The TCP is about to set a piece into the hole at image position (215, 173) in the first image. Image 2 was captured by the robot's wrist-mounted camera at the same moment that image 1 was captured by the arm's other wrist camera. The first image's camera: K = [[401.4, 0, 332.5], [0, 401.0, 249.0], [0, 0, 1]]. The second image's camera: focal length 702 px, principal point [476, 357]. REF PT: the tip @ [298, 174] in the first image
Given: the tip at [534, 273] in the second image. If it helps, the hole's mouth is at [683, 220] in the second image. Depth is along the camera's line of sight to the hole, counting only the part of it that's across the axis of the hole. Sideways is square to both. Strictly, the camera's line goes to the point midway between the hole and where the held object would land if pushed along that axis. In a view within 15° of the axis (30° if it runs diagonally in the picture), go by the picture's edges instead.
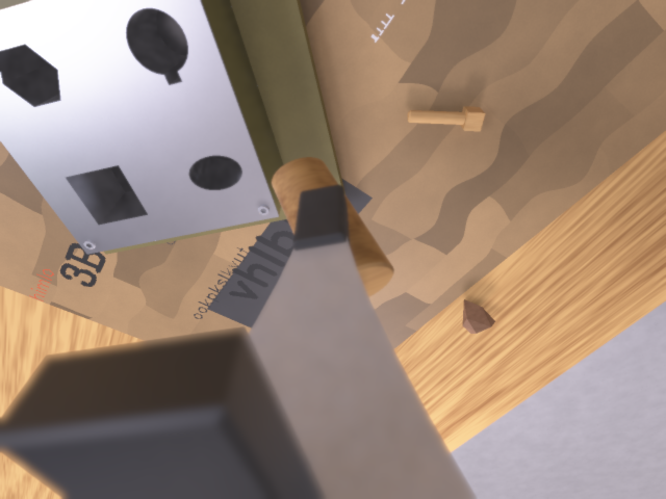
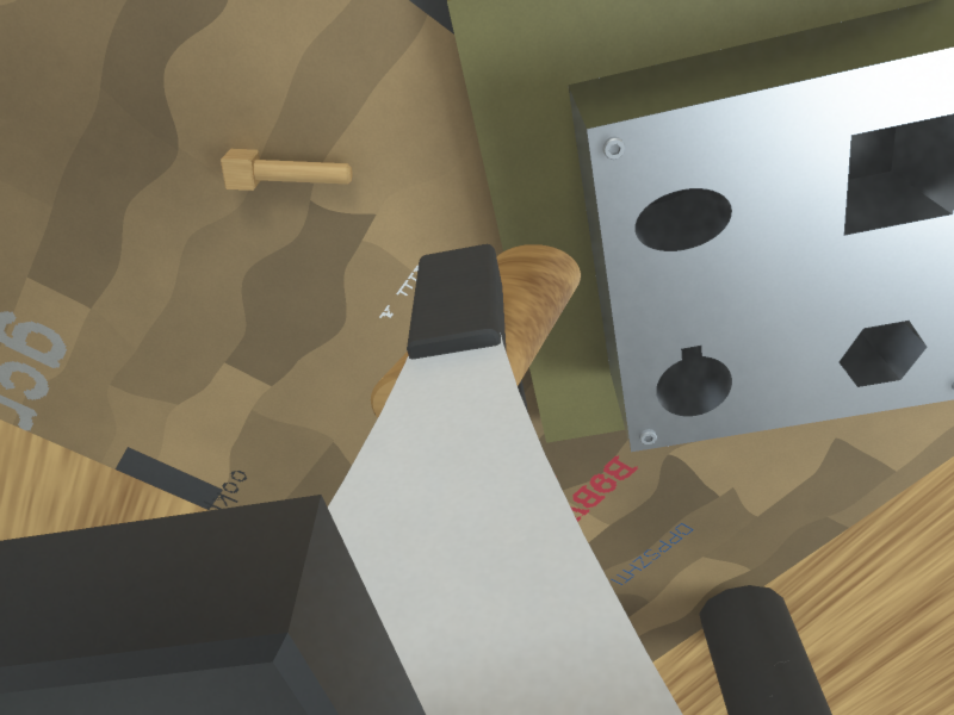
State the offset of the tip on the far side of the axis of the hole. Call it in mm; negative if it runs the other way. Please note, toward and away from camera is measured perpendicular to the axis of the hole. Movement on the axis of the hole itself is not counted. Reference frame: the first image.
-21
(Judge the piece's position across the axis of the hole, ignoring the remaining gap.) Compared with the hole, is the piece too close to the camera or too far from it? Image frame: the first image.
Too close
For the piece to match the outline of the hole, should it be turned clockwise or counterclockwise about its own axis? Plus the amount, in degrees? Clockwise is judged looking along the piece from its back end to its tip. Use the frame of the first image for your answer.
1° counterclockwise
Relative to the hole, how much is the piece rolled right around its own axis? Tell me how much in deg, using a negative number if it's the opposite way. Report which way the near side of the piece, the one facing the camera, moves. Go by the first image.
1
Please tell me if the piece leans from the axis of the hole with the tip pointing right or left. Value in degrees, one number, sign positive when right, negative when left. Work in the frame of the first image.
-20
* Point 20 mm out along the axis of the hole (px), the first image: [203, 196]
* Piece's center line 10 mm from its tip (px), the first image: [306, 188]
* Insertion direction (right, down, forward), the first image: [0.00, -0.61, 0.79]
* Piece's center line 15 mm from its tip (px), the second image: [515, 298]
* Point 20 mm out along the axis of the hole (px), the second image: [704, 256]
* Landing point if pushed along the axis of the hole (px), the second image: [530, 246]
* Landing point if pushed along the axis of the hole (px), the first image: [300, 158]
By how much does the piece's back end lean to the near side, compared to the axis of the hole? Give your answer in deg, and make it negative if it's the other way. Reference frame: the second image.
13
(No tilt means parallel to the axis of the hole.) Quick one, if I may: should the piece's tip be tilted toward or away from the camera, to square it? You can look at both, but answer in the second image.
Toward
